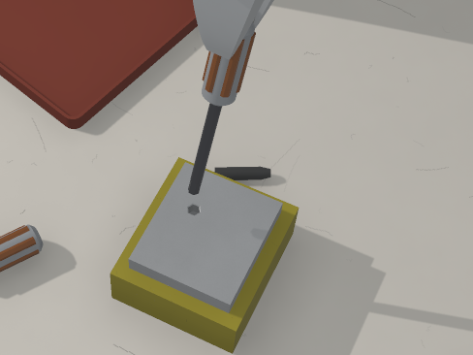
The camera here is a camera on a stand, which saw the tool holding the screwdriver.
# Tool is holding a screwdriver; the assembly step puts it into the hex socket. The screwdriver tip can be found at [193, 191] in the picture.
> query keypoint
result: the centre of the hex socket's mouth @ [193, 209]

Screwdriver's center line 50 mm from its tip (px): [208, 132]
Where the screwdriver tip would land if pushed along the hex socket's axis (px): [191, 213]
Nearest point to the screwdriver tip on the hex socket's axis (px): [195, 187]
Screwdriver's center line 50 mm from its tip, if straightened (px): [195, 146]
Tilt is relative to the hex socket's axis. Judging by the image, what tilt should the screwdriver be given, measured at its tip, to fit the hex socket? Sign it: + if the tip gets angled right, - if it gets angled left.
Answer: 8°
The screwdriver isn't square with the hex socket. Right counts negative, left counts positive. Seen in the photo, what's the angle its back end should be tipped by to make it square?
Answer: 8°
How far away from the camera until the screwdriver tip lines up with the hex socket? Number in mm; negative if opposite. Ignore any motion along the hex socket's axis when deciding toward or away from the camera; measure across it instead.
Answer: 3
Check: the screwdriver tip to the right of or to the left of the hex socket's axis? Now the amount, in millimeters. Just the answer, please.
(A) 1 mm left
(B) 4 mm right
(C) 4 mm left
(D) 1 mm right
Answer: A
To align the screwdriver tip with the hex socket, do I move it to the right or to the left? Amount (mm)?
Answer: Right, 1 mm
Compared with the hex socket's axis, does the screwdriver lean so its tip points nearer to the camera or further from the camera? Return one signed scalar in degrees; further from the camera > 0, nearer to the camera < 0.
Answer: -14
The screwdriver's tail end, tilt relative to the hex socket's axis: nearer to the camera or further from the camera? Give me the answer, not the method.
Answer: Further
